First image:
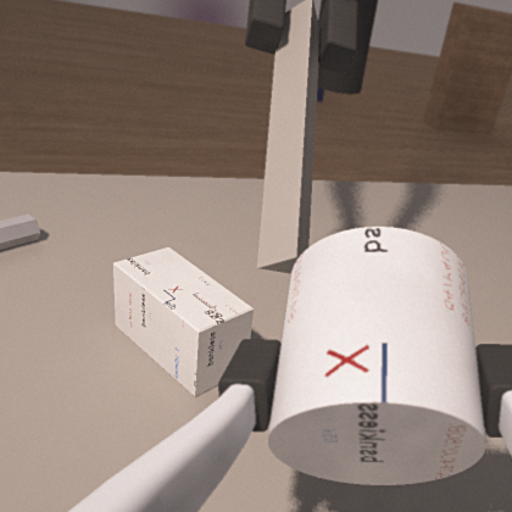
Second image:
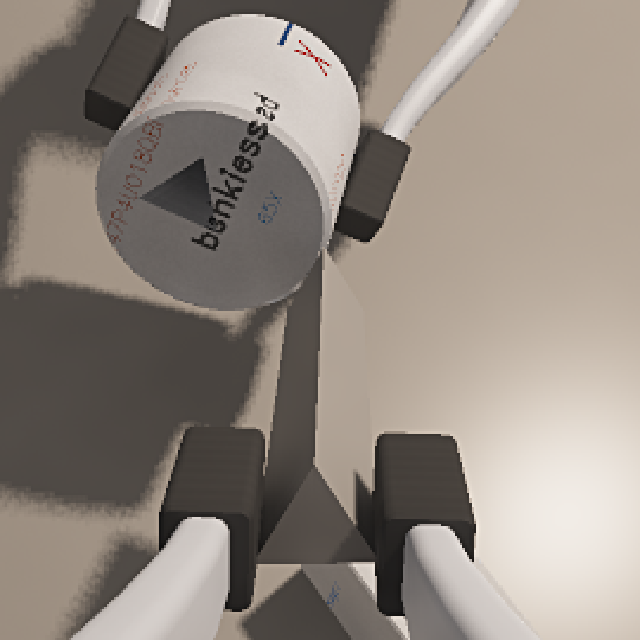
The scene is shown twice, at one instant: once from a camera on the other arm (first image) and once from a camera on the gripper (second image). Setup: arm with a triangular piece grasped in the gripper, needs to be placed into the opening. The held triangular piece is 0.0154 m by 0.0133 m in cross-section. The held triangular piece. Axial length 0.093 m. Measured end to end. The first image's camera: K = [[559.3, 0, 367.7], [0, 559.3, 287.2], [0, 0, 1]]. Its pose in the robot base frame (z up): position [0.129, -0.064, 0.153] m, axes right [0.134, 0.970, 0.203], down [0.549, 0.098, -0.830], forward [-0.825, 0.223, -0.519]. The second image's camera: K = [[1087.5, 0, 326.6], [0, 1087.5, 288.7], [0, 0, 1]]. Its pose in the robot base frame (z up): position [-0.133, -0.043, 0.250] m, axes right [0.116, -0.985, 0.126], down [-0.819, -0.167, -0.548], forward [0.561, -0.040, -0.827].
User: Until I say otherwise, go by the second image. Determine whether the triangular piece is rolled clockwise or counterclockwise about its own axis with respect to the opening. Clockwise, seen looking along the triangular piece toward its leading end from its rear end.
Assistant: counterclockwise
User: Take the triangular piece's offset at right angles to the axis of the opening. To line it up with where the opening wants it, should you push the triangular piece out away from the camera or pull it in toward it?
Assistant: Pull in
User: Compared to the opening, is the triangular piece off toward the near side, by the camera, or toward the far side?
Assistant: Toward the far side, 4.7 mm.
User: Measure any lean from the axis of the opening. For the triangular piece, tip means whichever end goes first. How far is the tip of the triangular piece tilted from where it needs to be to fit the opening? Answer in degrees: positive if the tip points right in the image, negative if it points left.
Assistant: -2°
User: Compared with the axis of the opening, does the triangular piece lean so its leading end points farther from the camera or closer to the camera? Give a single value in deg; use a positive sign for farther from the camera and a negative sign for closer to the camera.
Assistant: +18
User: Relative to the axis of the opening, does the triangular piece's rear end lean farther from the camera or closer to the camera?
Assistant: closer
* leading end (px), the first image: (287, 267)
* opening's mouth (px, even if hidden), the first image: (400, 280)
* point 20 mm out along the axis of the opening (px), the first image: (400, 227)
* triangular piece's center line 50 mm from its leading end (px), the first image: (296, 121)
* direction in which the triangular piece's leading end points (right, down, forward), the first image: [-0.01, 0.94, -0.33]
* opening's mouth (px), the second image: (186, 196)
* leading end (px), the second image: (324, 289)
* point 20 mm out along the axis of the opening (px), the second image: (159, 249)
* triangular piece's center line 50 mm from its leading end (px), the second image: (321, 387)
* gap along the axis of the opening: 6.1 mm
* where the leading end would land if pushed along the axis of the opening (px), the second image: (329, 272)
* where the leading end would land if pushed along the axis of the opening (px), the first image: (284, 284)
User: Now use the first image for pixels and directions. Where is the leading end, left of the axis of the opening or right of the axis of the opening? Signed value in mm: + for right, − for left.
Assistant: -32.4
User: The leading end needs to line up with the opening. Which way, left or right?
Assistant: right
